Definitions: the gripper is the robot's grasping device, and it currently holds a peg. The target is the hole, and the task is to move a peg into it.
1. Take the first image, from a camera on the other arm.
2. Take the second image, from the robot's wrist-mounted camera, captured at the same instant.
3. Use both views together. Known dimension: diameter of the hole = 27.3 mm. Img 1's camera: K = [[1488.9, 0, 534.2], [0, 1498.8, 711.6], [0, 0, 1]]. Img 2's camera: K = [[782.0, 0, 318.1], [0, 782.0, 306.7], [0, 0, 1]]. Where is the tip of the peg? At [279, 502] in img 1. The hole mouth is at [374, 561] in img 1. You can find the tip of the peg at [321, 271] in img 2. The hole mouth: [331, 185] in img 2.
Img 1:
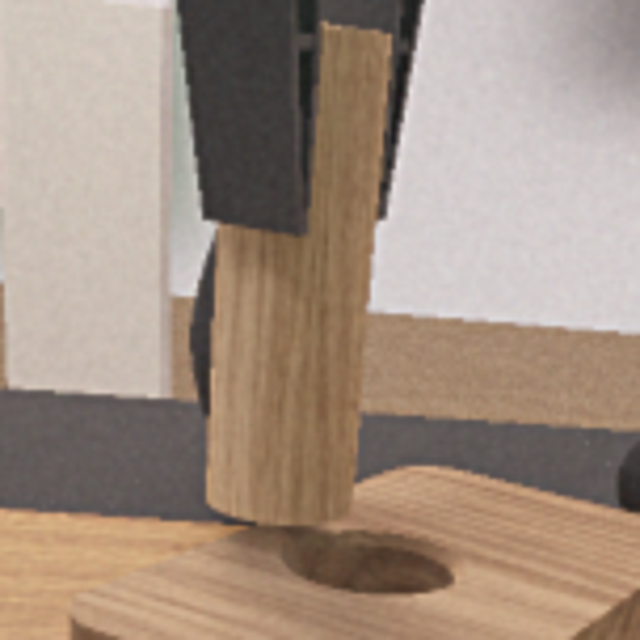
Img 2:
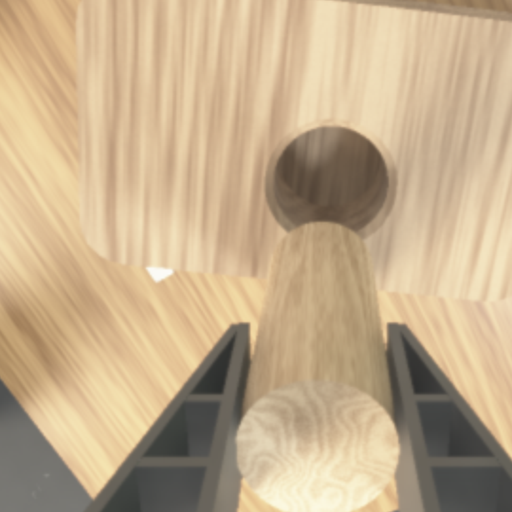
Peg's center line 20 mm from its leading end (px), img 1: [287, 385]
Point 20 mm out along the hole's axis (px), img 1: [382, 444]
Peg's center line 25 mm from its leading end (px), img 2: [320, 314]
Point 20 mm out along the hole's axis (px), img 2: [332, 212]
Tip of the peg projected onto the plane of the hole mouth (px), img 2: [321, 262]
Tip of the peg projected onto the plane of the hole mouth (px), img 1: [278, 534]

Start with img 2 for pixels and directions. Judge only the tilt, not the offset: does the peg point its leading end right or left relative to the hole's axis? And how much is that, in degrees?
1 degree right

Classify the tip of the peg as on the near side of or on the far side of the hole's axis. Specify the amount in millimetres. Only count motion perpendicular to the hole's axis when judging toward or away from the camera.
19.2 mm to the far side

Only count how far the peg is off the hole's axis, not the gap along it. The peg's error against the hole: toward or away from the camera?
Away

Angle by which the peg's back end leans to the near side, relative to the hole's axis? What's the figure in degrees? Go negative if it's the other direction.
1

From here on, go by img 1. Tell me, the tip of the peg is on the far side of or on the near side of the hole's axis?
Far side

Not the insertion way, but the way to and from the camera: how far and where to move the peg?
10.3 mm closer to the camera
